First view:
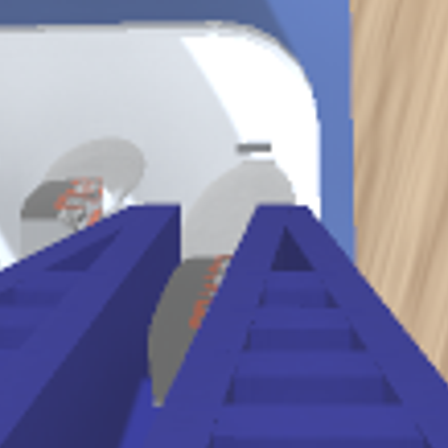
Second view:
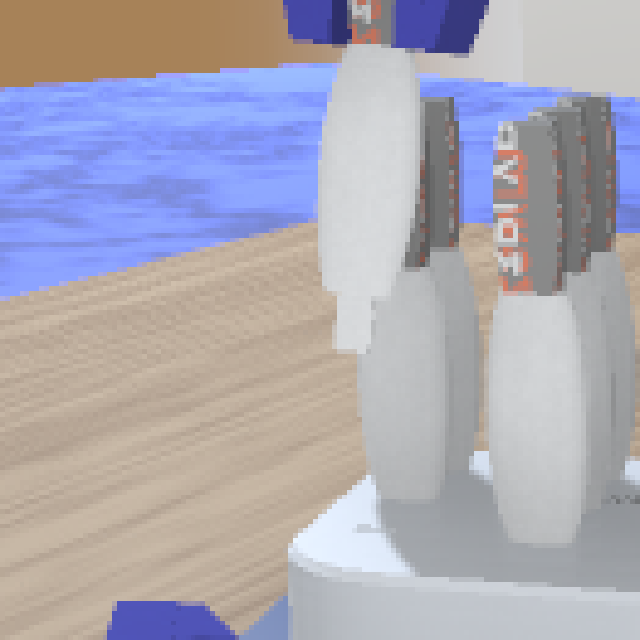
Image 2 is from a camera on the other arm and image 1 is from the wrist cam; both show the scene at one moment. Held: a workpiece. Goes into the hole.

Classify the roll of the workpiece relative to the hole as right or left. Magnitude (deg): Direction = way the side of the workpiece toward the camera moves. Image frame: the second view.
Hard to tell from this view: probably between 3 degrees left and 29 degrees right. A closer look or another angle would help.
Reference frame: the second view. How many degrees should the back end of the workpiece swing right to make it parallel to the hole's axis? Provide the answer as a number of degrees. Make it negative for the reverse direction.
-7
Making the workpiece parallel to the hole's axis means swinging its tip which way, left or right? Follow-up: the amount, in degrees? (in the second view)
right, 7 degrees
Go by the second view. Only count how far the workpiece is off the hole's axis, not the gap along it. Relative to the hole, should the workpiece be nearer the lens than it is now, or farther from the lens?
Farther
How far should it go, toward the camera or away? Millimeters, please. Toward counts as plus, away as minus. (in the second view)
-1.5 mm
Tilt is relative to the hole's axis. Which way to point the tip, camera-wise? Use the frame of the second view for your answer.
Away from the camera.
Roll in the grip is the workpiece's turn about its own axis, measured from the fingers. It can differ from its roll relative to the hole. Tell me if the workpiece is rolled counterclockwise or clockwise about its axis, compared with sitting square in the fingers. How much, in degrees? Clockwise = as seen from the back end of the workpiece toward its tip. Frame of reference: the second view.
Can't tell exactly from this view: somewhere between 14 degrees clockwise and 18 degrees counterclockwise. A closer look or another angle would help.
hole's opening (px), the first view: (253, 147)
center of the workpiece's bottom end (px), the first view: (260, 161)
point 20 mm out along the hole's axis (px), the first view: (250, 184)
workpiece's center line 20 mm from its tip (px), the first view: (235, 234)
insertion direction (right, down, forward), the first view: [-0.07, -0.03, 1.00]
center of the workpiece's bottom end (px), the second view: (352, 351)
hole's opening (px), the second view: (375, 529)
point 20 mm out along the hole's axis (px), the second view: (367, 328)
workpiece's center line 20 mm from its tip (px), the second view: (371, 145)
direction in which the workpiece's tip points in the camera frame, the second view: [-0.09, 1.00, 0.05]
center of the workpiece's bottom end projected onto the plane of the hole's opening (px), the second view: (359, 534)
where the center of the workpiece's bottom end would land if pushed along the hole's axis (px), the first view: (261, 131)
